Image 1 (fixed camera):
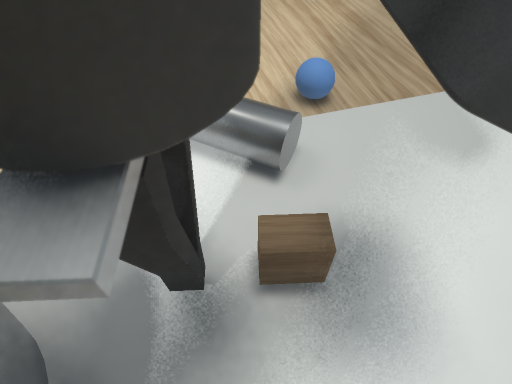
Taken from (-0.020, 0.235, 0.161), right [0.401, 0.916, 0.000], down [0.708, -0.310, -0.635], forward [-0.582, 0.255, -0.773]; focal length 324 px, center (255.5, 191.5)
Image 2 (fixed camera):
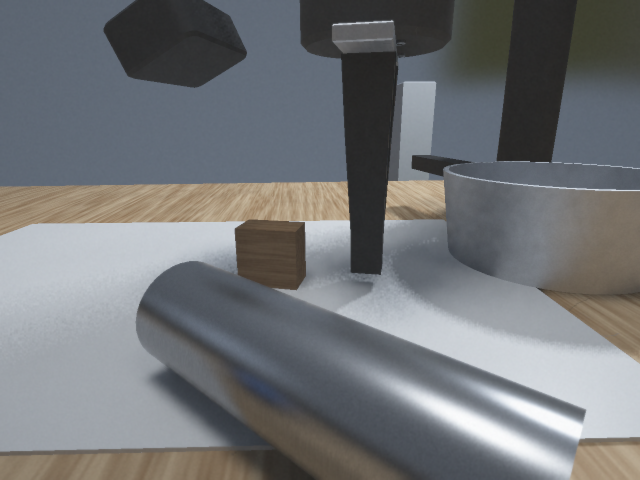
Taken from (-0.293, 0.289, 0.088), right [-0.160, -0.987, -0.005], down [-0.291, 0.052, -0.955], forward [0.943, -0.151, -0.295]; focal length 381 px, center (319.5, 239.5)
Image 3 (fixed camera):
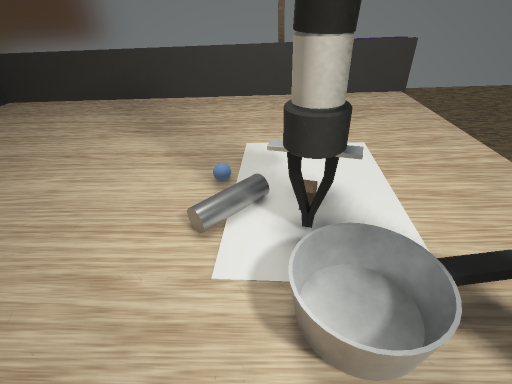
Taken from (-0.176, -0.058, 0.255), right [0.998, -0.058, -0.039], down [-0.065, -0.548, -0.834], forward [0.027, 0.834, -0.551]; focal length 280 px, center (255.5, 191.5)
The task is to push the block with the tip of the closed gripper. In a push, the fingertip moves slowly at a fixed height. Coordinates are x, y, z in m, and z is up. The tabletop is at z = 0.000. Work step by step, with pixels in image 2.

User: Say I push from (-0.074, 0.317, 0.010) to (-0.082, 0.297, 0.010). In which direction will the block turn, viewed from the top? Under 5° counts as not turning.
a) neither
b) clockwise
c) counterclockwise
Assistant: Center of mass: (272, 253)
Path: (215, 260) to (249, 263)
The line of the push goes through the center of mass.
That leaves almost no lever to turn it.
Answer: a
